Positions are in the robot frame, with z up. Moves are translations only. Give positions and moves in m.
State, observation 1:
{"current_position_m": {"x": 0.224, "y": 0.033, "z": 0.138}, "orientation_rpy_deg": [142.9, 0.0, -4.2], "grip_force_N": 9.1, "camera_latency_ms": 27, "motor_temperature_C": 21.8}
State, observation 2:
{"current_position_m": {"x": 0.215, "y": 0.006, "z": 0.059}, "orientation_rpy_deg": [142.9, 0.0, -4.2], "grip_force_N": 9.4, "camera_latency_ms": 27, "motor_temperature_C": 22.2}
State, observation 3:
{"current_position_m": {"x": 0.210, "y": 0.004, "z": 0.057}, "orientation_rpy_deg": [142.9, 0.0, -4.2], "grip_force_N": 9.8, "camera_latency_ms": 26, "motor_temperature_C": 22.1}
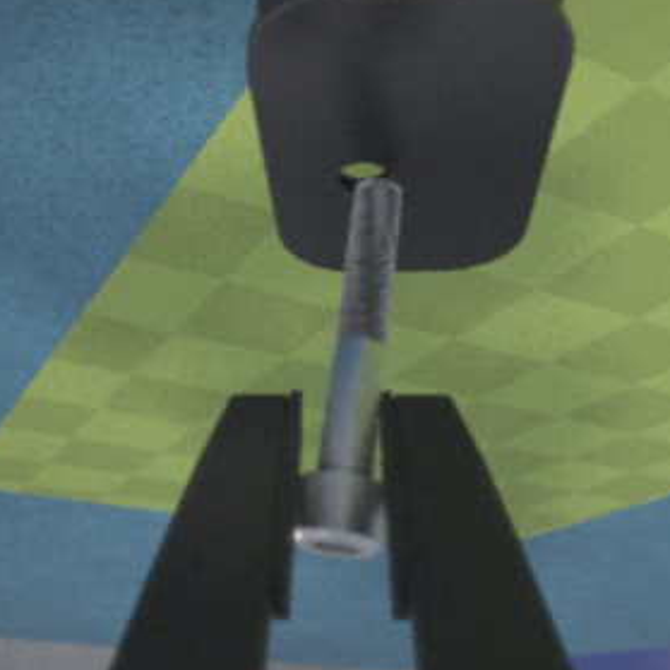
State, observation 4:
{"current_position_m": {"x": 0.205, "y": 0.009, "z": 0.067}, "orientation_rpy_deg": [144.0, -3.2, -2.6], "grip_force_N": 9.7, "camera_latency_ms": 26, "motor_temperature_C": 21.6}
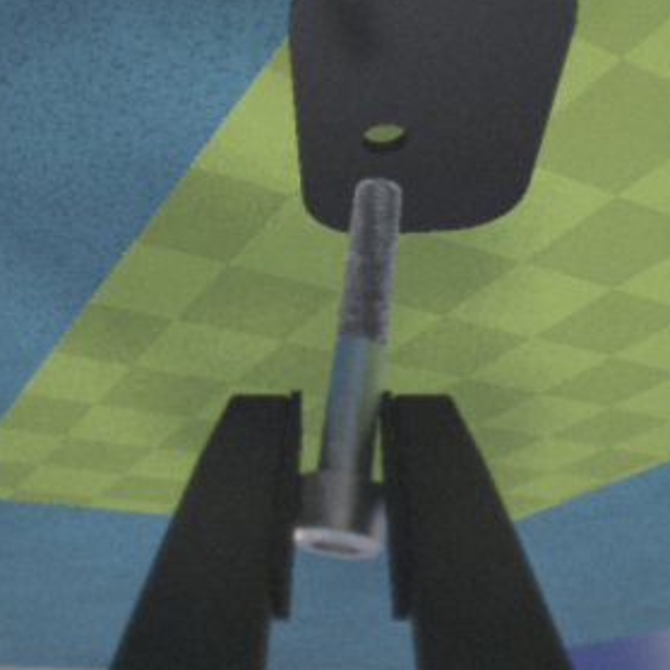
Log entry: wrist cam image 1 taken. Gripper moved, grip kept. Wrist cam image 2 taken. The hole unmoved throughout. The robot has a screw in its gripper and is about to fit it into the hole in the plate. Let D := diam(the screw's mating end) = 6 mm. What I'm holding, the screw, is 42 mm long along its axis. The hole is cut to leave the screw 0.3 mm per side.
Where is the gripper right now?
{"x": 0.205, "y": 0.009, "z": 0.067}
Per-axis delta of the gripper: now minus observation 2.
{"x": -0.010, "y": 0.003, "z": 0.008}
